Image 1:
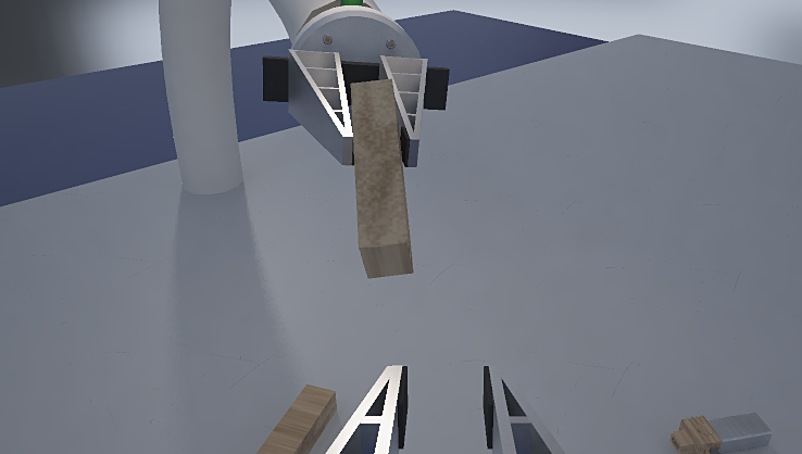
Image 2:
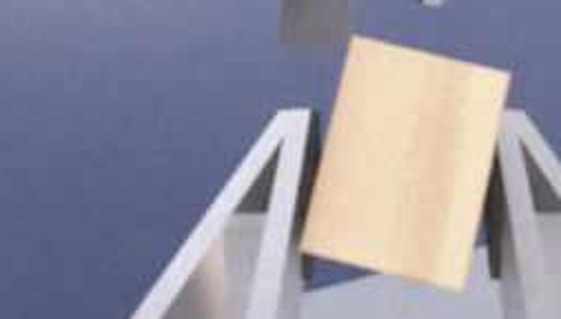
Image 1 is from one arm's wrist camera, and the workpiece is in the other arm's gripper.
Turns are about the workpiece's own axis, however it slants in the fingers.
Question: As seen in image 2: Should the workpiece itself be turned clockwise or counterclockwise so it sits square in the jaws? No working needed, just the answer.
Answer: counterclockwise
